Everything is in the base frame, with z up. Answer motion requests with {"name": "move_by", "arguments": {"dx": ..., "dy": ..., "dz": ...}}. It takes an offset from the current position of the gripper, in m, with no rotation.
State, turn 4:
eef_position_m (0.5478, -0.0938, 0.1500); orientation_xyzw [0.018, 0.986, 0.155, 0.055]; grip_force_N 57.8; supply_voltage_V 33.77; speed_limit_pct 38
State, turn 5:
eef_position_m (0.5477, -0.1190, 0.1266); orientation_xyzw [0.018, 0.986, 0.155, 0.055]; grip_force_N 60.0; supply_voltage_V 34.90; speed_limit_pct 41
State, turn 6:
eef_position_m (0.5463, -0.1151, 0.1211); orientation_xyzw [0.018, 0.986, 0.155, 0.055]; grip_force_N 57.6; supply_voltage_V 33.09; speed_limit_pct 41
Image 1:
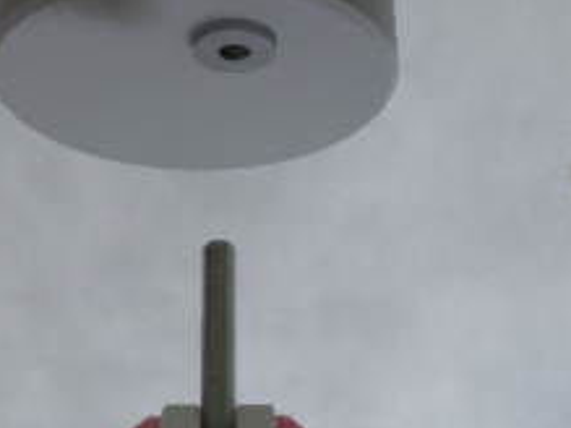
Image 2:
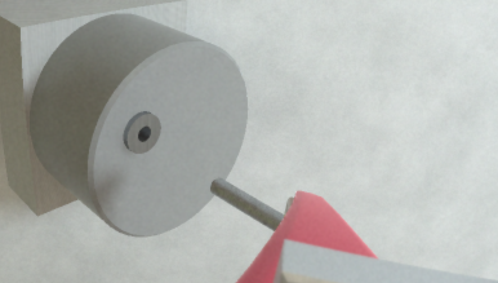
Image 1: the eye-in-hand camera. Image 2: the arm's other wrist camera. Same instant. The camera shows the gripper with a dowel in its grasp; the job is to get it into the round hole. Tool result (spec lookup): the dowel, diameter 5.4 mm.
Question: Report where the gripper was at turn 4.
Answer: (0.5478, -0.0938, 0.1500)
